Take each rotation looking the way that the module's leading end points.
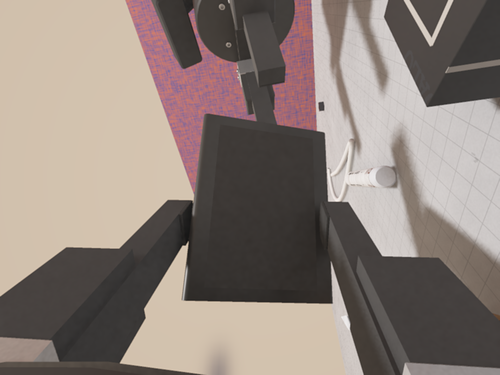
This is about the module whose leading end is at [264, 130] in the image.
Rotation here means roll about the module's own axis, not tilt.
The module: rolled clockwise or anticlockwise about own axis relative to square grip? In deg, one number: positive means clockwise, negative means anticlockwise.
18
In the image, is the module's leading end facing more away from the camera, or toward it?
away
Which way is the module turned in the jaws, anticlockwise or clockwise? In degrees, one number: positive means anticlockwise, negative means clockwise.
-18
